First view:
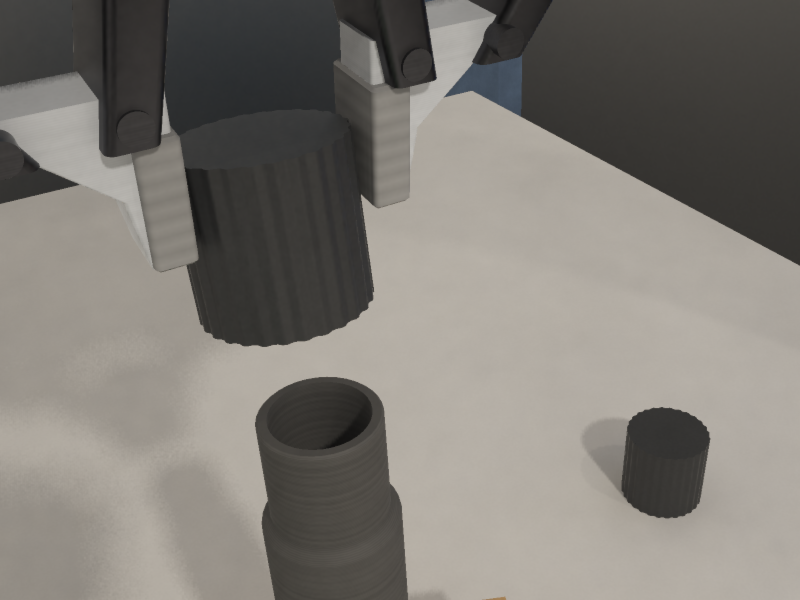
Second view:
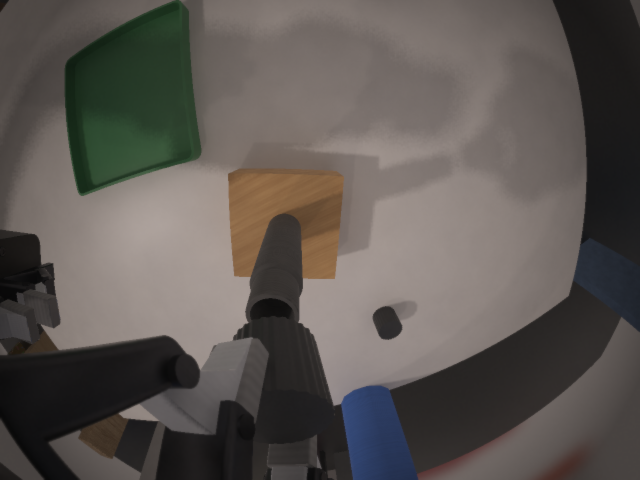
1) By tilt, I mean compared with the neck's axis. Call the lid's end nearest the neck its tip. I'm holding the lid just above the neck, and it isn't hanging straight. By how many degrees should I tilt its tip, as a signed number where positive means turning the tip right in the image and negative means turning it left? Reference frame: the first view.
-3°
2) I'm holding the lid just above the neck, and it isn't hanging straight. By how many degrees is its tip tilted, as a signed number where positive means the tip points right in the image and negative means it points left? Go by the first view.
3°
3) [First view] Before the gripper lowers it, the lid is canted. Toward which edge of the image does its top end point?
Left
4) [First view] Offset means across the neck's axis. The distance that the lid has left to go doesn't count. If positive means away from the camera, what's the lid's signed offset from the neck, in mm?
+2.3 mm
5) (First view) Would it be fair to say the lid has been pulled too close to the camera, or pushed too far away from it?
pushed
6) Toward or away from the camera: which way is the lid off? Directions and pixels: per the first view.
Away from the camera
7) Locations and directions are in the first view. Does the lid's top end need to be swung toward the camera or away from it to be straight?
The top end needs to be swung toward the camera.
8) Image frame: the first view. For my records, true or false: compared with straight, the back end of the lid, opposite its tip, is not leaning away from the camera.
False
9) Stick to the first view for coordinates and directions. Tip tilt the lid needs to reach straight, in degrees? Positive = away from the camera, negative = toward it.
+6°
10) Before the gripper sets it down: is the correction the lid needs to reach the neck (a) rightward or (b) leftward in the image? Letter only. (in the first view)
a
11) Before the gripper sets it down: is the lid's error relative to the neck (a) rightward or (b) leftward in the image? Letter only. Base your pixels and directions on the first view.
b
